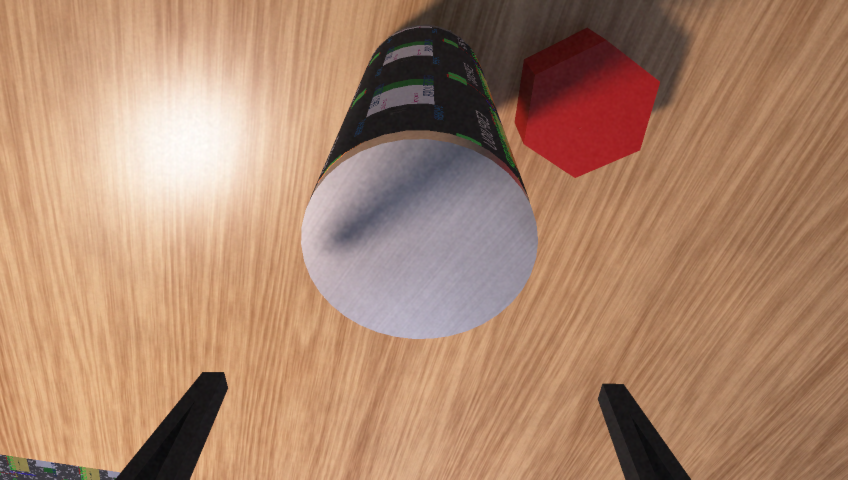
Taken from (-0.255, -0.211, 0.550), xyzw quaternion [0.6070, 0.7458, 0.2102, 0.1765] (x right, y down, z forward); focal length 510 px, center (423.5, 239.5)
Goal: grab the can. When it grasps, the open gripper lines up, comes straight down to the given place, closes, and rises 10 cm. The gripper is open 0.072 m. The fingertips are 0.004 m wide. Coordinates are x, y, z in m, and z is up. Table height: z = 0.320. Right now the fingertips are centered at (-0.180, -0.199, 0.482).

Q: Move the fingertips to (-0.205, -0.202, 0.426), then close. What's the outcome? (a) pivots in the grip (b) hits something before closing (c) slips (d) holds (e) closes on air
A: d

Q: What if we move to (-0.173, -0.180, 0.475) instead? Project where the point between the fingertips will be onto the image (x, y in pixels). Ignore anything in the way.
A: (491, 396)
